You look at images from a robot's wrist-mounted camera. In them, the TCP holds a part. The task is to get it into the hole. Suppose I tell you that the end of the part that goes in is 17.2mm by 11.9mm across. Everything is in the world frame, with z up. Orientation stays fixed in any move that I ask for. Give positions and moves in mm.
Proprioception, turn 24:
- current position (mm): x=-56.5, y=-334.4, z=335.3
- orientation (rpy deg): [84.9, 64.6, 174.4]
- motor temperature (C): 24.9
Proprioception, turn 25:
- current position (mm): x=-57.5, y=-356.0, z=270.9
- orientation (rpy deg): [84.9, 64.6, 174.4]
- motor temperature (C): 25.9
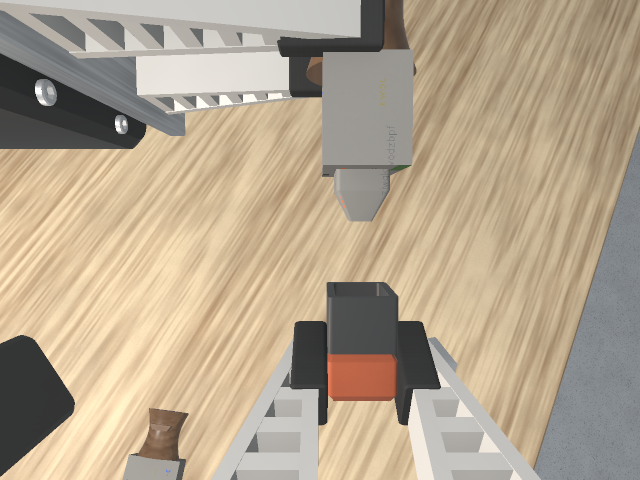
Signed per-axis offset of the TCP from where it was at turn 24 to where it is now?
x=-1.0, y=-21.6, z=-64.4

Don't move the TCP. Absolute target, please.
x=-57.5, y=-356.0, z=270.9
